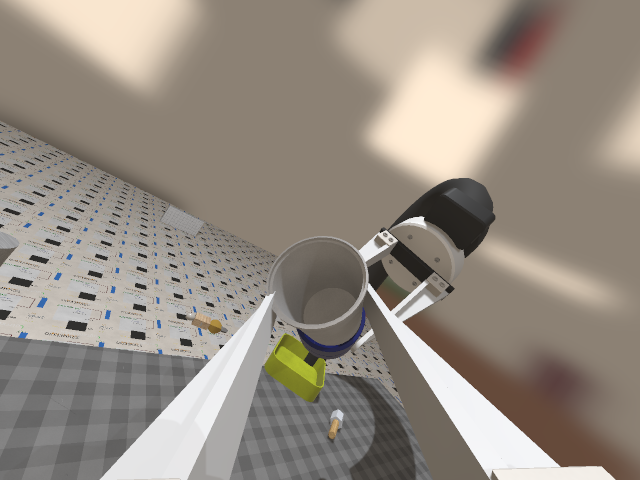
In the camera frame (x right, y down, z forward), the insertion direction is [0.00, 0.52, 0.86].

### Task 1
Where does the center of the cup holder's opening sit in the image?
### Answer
(329, 313)

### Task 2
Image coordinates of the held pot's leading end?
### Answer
(331, 314)

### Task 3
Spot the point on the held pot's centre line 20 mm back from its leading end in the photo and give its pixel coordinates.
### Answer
(325, 300)

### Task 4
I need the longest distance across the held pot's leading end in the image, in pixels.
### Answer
60

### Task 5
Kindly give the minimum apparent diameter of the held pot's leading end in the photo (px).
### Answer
57

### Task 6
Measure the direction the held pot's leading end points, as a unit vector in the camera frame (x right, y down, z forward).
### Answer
[0.19, 0.60, 0.78]

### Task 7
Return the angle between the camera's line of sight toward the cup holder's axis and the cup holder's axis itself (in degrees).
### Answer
15

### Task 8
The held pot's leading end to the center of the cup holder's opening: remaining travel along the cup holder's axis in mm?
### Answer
6 mm

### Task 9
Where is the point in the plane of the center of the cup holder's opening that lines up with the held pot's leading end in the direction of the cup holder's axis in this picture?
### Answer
(331, 316)

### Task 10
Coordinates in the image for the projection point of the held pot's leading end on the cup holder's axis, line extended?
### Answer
(329, 310)

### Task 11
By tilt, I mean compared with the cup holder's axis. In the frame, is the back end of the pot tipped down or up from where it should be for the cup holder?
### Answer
up

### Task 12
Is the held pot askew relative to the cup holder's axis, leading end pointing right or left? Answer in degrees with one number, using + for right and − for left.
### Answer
11

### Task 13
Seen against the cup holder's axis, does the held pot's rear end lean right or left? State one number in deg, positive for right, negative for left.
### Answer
-11

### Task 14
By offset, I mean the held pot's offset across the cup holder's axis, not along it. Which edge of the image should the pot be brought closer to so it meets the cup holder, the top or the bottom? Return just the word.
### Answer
top

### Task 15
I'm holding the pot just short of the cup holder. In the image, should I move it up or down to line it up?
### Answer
up
